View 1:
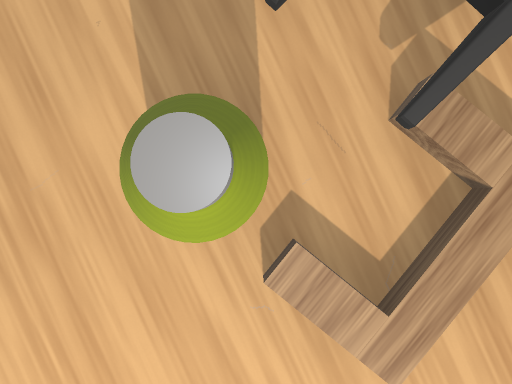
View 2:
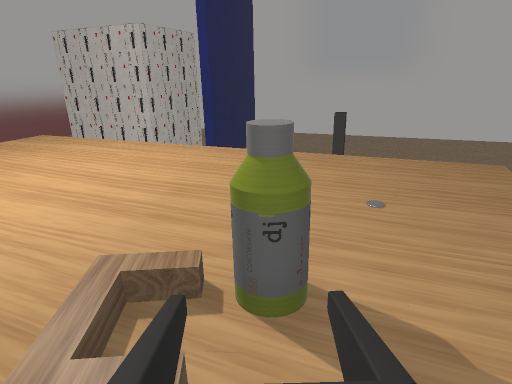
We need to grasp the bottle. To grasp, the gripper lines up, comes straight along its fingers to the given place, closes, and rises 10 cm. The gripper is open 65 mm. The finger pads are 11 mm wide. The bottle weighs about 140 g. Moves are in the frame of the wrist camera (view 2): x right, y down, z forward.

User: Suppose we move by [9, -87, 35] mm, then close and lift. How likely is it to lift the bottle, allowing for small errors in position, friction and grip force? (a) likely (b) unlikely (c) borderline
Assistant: c

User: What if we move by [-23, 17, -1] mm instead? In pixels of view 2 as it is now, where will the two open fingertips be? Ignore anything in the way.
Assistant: [136, 341] and [278, 337]

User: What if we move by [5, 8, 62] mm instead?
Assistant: [215, 284] and [315, 281]

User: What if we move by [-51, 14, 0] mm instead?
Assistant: [74, 334] and [216, 331]

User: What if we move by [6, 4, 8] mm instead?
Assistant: [202, 307] and [336, 303]

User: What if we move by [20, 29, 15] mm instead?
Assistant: [232, 350] and [360, 347]

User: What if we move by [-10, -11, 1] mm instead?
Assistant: [165, 280] and [305, 276]

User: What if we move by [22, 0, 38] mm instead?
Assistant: [238, 281] and [350, 278]
